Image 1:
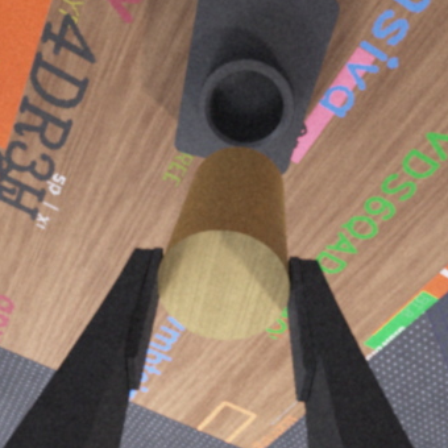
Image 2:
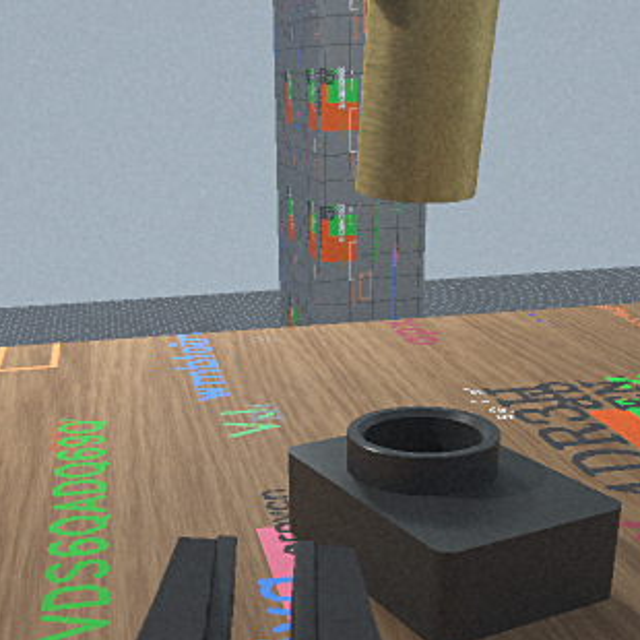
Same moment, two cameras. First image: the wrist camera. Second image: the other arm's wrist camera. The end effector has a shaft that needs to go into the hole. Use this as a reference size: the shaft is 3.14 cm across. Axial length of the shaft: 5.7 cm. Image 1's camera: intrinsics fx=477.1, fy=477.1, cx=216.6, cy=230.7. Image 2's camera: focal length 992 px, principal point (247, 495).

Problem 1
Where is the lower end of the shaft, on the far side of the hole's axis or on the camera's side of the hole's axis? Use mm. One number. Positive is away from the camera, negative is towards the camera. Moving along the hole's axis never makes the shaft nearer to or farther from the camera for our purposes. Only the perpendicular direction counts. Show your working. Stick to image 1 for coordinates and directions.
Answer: Image 1: leading end at (237, 190), hole at (245, 109)
Image 2: leading end at (414, 191), hole at (423, 429)
Let g be the gap along the axis, d the offset away from image 1's camera, and s the offset to the right in image 1
s ≈ 1.5 mm
In image 1 it looks 26.9 mm out along the axis: 0.34 g + 0.94 d - 0.01 s = 26.9
In image 2 it looks 62.7 mm out along the axis: 0.94 g + 0.26 d - 0.22 s = 62.7
Solving: g = 65.7 mm, d = 4.9 mm
So: 4.9
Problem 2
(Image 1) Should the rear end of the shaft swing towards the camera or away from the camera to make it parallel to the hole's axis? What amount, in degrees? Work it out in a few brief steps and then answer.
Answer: Leading end at (237, 190)
50 mm back along its center line: (225, 271)
If it were straight, that would be at (224, 286)
The difference has a component of 14.4 px towards the camera
At about 3.06 px/mm, that's 14.4 / 3.06 = 4.7 mm
Its rear end leans asin(4.7 / 50) = 5° that way, so its leading end points away from the camera
So: away, 5°
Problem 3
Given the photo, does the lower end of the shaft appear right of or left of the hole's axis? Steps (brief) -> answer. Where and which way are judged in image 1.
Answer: Leading end at (237, 190), hole at (245, 109)
Gap along the axis ≈ 65.5 mm
Pushed straight in, it lands at (247, 120)
Its miss has a component of 3.4 px right
Scale that way ≈ 2.22 px/mm
Offset = 3.4 / 2.22 = 1.5 mm
So: right
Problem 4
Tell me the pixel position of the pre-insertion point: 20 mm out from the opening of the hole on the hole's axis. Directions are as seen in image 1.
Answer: (243, 126)
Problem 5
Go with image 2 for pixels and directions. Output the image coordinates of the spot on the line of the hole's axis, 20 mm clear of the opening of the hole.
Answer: (425, 361)
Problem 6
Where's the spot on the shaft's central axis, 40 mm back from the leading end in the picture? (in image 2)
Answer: (430, 23)
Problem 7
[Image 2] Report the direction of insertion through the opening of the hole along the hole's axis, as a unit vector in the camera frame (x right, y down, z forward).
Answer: [0.04, 0.92, 0.40]
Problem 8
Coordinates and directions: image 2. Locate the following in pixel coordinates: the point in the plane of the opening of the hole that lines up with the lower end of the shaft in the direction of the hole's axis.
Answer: (407, 426)
